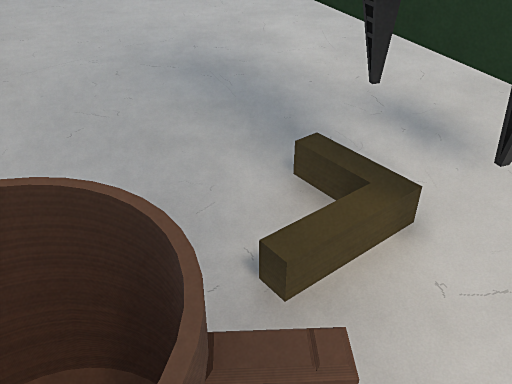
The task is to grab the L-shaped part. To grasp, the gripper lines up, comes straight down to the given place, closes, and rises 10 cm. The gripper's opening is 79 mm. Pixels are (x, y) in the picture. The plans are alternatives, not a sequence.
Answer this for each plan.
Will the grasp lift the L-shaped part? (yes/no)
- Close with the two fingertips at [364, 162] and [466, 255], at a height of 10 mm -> no
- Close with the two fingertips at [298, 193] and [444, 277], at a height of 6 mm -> yes
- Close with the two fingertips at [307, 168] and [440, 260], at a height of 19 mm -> no
